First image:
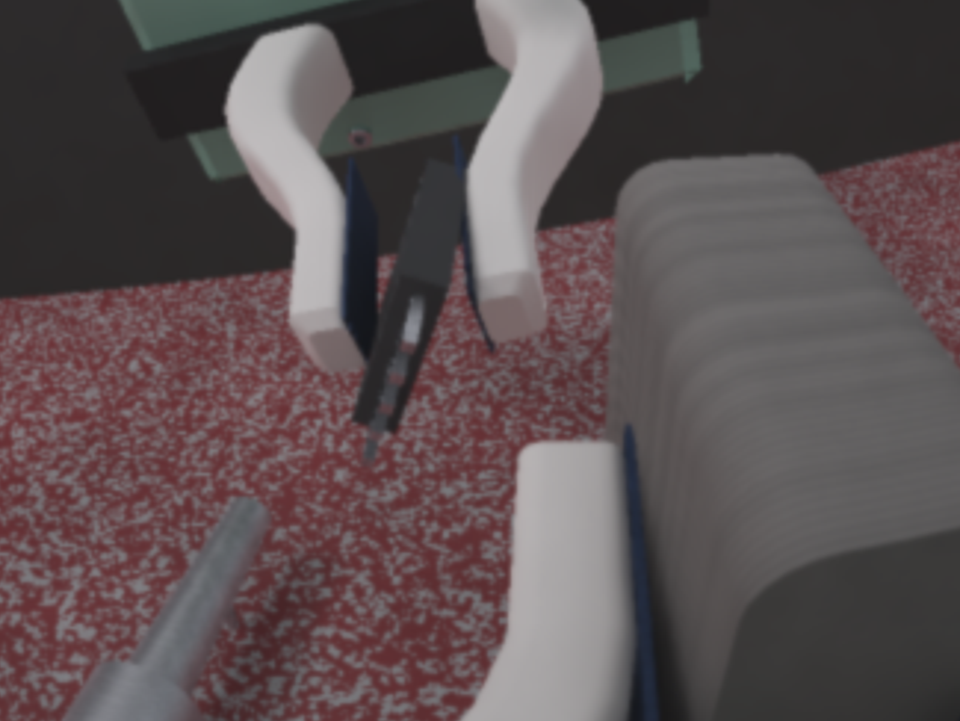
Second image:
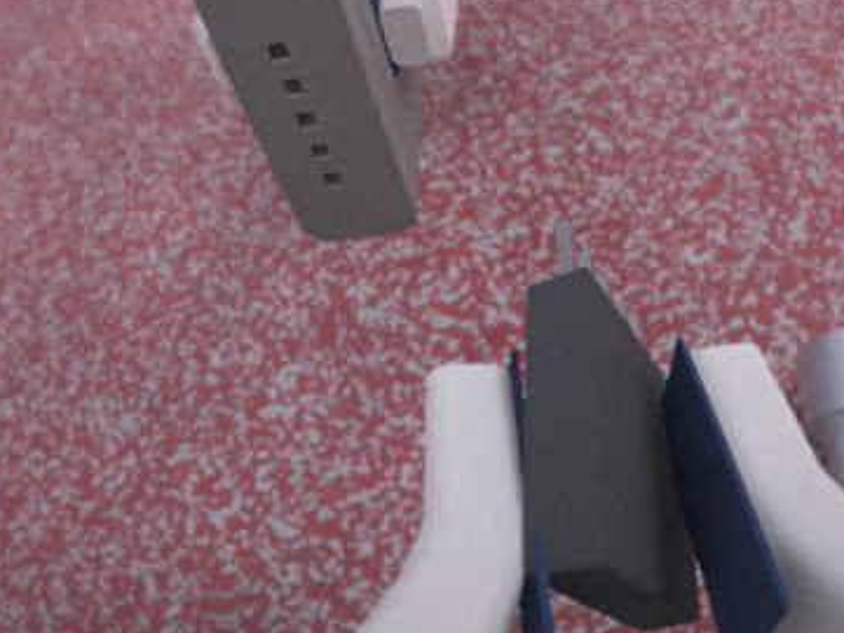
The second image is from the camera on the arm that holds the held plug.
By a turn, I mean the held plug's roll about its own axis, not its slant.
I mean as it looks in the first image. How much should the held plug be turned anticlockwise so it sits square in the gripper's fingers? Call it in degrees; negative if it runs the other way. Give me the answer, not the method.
31
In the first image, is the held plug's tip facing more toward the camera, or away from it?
Toward
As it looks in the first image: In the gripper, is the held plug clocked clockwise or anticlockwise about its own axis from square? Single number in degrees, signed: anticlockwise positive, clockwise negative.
-31
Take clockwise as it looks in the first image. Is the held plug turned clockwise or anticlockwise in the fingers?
Clockwise
